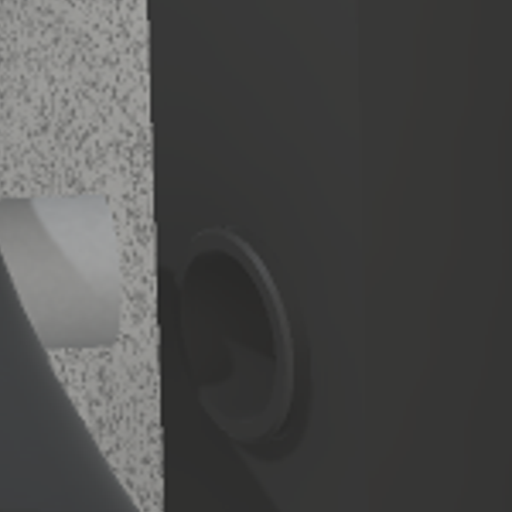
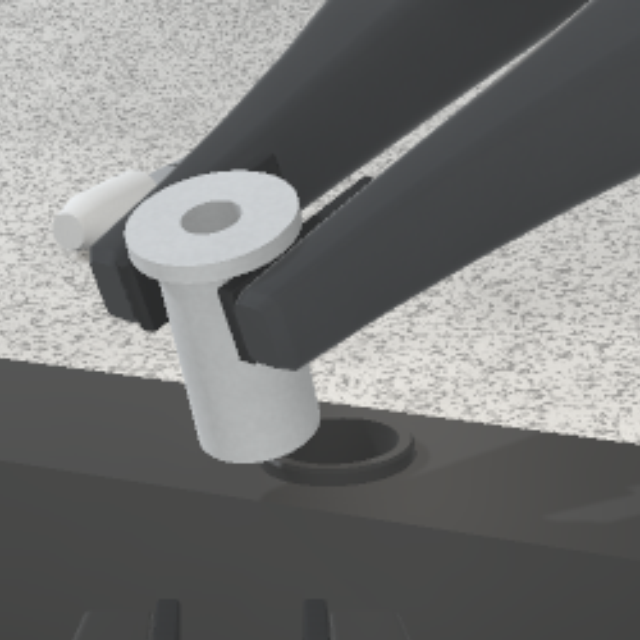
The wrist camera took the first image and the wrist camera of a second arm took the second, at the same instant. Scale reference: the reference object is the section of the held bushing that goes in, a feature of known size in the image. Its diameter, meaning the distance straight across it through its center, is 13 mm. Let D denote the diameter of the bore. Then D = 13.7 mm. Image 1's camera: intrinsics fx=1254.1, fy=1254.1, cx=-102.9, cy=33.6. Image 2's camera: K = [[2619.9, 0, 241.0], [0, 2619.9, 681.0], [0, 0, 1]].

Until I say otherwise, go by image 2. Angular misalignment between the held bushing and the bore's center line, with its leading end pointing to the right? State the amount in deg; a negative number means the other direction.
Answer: 8

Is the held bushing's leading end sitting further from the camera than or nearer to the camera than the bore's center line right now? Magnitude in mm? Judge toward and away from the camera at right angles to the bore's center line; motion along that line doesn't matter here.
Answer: nearer, 7.7 mm

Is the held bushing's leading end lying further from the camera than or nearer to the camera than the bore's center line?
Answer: nearer

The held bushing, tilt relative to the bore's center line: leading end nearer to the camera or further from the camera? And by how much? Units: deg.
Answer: further, 14°

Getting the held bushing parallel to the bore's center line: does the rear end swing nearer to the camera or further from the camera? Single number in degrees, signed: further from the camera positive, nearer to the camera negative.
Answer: 14
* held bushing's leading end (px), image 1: (105, 269)
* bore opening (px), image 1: (225, 334)
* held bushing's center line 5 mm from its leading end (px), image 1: (47, 272)
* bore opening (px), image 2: (336, 440)
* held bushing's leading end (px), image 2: (259, 426)
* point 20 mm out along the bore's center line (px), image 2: (328, 262)
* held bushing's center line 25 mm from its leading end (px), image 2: (211, 220)
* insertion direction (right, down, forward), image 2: [0.05, 0.89, 0.44]
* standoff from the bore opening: 5.1 mm
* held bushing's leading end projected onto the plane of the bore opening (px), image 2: (261, 471)
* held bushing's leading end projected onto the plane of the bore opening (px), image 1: (156, 262)

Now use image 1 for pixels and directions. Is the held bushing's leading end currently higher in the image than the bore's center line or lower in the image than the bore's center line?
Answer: higher

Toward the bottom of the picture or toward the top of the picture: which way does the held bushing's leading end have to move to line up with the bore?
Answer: down
